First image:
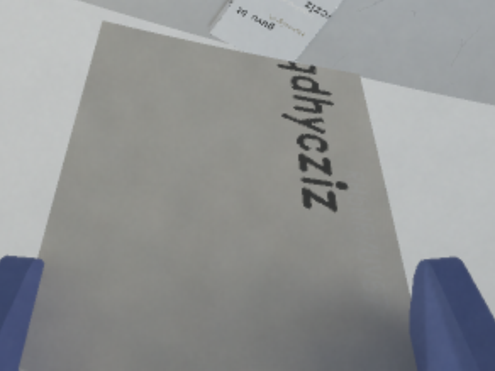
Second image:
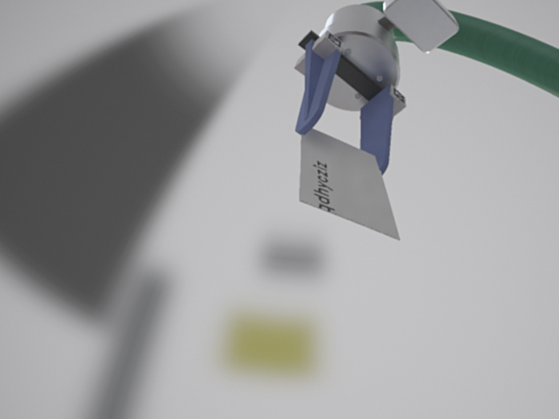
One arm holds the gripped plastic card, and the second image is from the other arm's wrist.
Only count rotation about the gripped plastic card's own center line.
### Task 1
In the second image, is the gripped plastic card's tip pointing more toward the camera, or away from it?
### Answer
Toward
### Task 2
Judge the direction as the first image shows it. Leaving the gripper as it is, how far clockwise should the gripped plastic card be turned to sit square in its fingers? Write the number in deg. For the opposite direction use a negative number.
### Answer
-14
